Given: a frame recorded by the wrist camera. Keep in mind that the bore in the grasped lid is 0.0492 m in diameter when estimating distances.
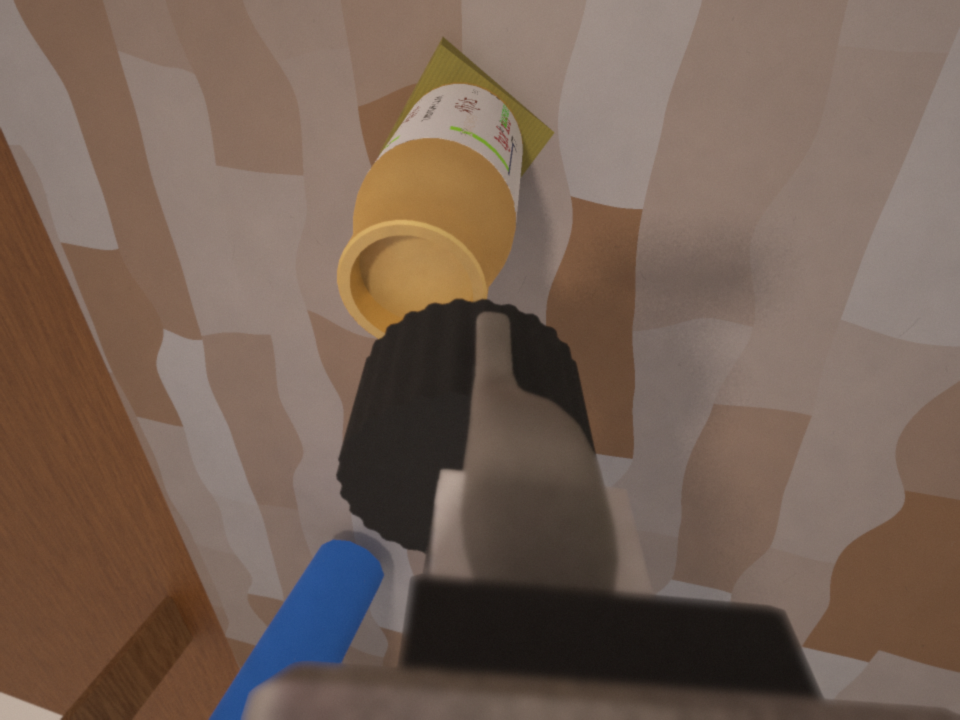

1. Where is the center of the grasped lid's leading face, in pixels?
x=471, y=389

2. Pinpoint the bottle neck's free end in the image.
x=411, y=292

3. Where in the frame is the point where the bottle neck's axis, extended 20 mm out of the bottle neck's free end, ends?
x=398, y=329

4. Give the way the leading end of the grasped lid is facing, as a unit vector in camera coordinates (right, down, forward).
[0.01, -0.62, 0.78]

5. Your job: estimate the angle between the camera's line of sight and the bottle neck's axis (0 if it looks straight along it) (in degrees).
34 degrees

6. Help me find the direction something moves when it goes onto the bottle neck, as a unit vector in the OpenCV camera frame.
[0.09, -0.63, 0.77]

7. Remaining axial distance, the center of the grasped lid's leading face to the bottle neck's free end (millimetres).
45.2 mm

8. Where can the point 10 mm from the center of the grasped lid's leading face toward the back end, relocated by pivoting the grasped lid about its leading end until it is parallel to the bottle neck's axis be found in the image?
x=466, y=418

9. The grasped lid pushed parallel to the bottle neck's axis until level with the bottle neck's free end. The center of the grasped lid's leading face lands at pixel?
x=485, y=293

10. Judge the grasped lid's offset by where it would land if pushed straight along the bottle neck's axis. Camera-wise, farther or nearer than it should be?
Nearer

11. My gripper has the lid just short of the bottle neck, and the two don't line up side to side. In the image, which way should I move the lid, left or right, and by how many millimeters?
Left, 23.0 mm

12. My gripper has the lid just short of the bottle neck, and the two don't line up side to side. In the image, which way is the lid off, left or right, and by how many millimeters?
Right, 23.0 mm

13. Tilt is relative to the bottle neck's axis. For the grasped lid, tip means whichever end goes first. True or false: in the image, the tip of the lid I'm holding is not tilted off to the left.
False

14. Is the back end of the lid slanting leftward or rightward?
It slants rightward.

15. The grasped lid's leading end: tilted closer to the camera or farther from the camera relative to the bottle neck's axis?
Farther

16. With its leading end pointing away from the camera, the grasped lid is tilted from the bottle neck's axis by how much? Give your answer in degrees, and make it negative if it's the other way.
2

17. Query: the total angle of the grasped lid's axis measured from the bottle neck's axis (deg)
5 degrees
